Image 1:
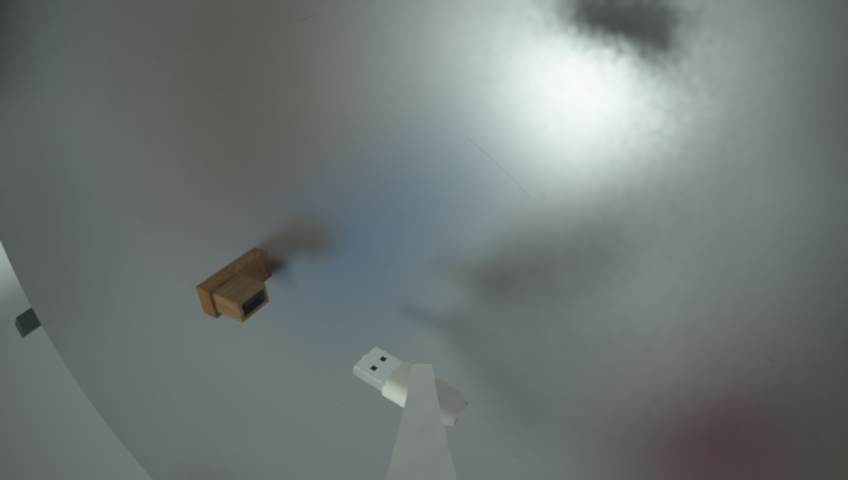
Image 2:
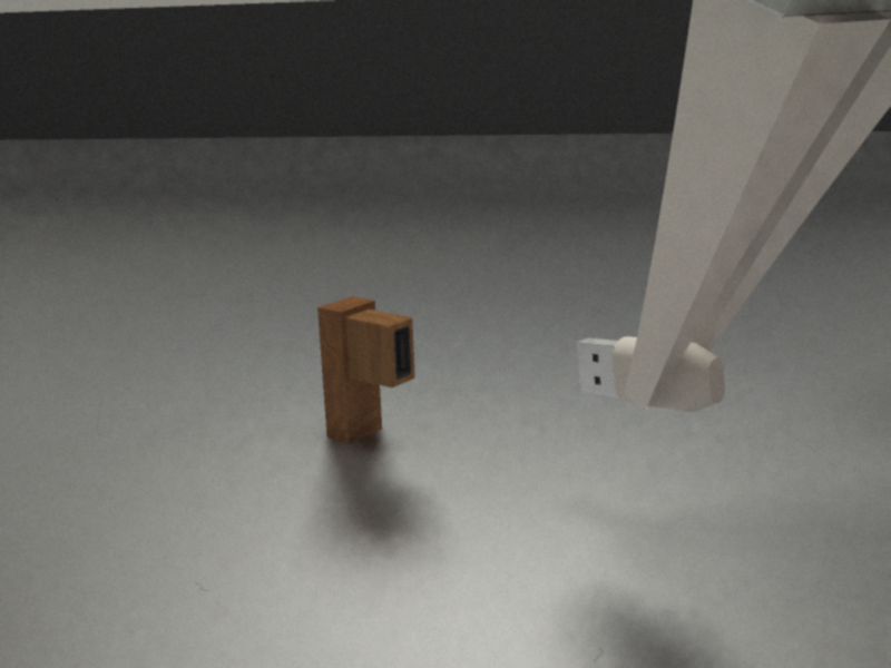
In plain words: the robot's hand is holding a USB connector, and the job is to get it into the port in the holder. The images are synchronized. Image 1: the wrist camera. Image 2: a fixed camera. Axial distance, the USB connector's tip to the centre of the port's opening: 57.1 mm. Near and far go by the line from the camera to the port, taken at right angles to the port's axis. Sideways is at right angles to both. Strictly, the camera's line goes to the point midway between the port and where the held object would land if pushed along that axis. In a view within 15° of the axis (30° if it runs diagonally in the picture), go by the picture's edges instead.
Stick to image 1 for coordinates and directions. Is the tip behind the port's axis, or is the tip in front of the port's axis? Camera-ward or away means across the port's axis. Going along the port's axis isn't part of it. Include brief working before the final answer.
Image 1: tip at (364, 359), port at (254, 302)
Image 2: tip at (584, 364), port at (402, 352)
Let g be the gap along the axis, d the offset away from image 1's camera, and s the offset downward in image 1
s ≈ 5.8 mm
In image 1 it looks 40.4 mm out along the axis: 0.76 g + 0.65 d - 0.01 s = 40.4
In image 2 it looks 41.8 mm out along the axis: 0.77 g - 0.26 d - 0.58 s = 41.8
Solving: g = 57.1 mm, d = -4.5 mm
Answer: in front

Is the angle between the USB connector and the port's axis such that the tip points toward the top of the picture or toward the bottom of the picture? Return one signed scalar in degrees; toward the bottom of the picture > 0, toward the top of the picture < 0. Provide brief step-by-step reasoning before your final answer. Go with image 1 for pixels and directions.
Tip at (364, 359)
30 mm back along its center line: (441, 404)
If it were straight, that would be at (448, 386)
The difference has a component of 18.5 px toward the bottom of the picture
At about 3.16 px/mm, that's 18.5 / 3.16 = 5.9 mm
Its tail end leans asin(5.9 / 30) = 11° that way, so its tip points toward the top of the picture
Answer: -11

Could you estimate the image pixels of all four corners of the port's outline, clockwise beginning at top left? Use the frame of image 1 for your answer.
(242, 305), (262, 289), (265, 299), (245, 316)

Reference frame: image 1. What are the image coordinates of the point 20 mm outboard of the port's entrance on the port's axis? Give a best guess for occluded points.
(290, 316)

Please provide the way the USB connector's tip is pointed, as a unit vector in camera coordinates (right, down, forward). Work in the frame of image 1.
[-0.85, -0.37, 0.38]

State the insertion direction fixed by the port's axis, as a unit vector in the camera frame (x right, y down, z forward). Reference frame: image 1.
[-0.92, -0.19, 0.35]

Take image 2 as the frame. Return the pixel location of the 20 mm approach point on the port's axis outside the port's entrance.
(461, 365)

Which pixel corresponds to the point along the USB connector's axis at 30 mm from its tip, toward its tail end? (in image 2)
(690, 377)

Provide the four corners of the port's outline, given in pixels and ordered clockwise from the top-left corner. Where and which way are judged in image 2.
(394, 332), (407, 327), (410, 372), (397, 378)

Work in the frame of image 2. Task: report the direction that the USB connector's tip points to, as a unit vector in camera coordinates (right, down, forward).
[-0.66, -0.07, 0.75]

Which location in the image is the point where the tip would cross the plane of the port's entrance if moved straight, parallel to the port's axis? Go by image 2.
(399, 327)

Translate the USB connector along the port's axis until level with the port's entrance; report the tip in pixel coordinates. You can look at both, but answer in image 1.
(242, 313)
